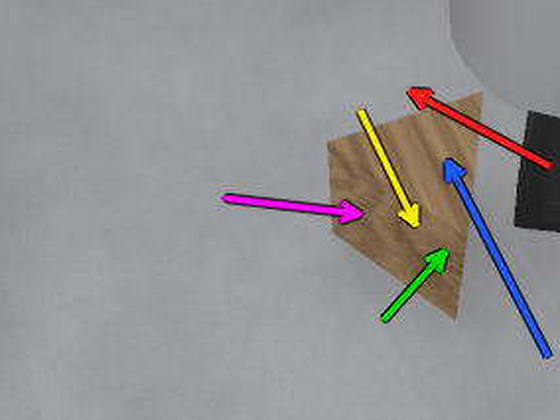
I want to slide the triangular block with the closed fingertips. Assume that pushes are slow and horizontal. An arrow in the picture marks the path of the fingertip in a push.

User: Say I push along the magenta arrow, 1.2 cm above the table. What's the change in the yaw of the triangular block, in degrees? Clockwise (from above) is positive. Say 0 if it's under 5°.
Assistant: 0
